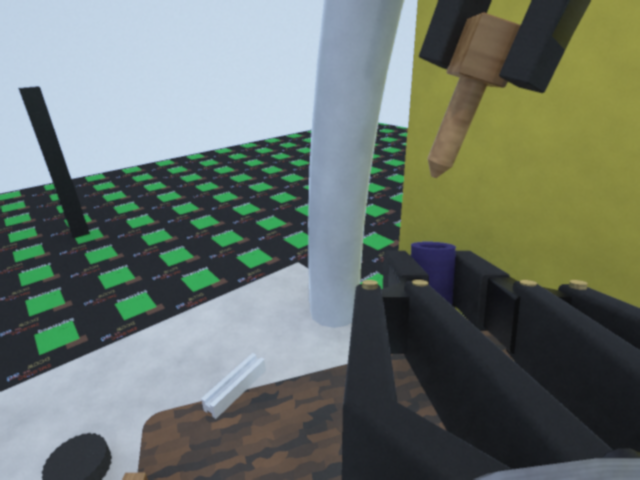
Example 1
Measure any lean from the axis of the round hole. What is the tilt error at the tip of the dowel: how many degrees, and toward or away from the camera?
9° away from the camera
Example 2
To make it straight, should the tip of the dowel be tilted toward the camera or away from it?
The tip should be tilted 9° toward the camera.
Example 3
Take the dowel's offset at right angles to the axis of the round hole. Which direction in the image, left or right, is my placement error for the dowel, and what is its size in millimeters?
Left, 1 mm
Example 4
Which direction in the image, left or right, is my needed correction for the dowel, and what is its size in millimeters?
Right, 1 mm
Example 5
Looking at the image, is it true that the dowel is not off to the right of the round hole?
Yes
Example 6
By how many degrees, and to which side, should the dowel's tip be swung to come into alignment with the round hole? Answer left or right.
19 degrees, right
